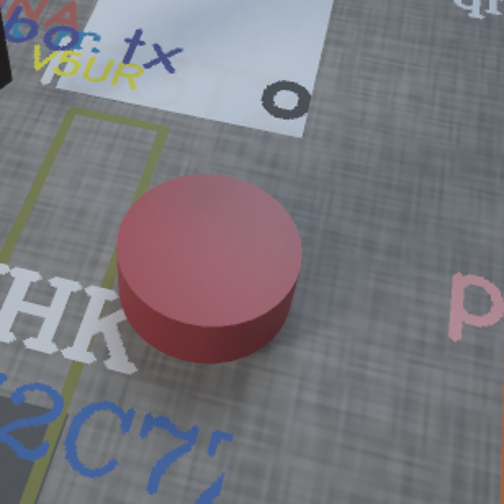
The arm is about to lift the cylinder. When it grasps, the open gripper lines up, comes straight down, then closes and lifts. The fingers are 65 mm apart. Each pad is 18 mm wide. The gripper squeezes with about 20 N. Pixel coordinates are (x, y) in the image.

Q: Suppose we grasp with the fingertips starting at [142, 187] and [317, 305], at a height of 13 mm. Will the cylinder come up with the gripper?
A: Yes
